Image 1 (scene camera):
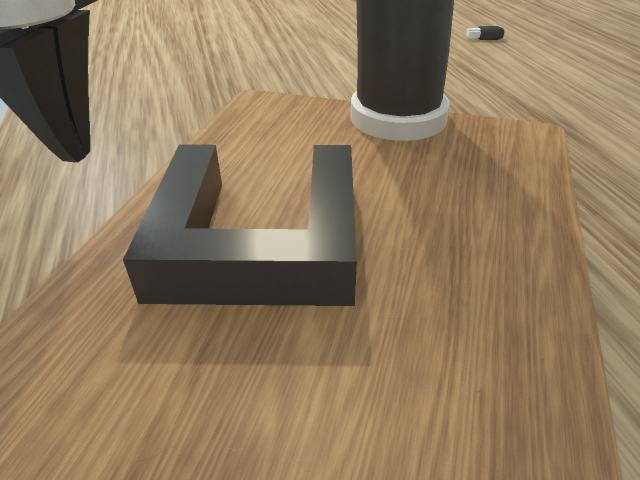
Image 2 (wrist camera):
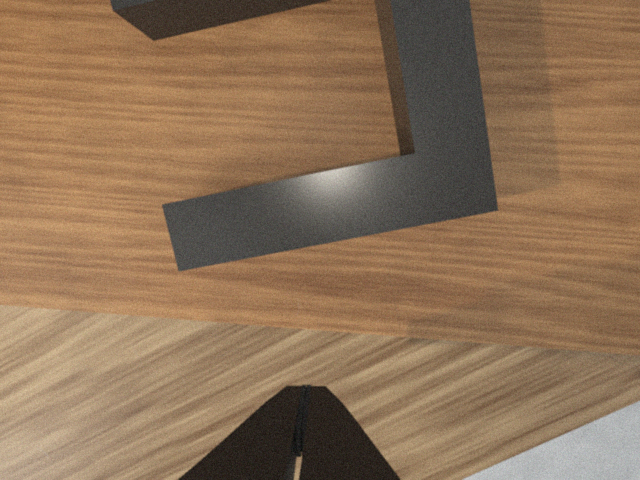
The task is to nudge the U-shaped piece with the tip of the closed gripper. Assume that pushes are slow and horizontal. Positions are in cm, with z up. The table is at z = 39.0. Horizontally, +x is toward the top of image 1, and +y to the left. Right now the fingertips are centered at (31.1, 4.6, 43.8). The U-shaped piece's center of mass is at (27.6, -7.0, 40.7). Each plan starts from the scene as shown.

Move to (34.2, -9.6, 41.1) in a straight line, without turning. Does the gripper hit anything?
Yes.

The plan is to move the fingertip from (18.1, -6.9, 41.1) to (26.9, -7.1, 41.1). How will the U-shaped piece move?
It slides along with almost no turn.

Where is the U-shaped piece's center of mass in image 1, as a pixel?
(254, 226)
